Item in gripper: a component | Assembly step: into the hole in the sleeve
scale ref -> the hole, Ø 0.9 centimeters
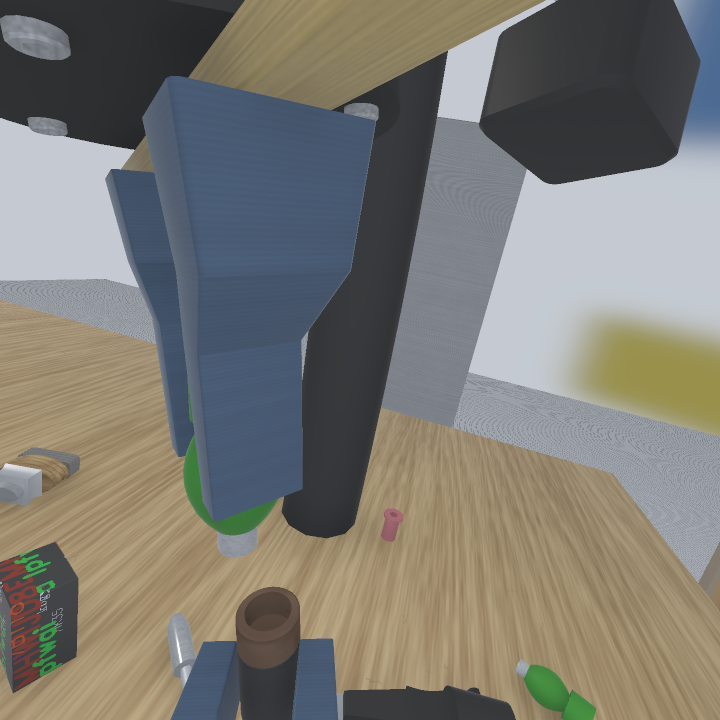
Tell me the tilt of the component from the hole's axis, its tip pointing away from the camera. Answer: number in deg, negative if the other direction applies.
-0.4
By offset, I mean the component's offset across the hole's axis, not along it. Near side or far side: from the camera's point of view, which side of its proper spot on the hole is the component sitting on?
Far side
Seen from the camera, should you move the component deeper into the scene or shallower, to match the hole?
Shallower
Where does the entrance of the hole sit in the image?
[268, 610]
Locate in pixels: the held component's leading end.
[238, 544]
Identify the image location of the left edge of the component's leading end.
[217, 547]
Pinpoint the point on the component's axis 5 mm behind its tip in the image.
[237, 523]
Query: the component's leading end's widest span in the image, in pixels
41
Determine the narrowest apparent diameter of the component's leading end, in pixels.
25
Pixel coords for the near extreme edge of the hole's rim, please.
[269, 630]
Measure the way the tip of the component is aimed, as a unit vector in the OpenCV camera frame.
[-0.06, 0.97, 0.24]
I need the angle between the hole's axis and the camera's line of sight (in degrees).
43.9
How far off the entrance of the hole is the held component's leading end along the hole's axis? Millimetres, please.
10 mm
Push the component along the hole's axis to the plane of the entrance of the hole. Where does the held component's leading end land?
[240, 583]
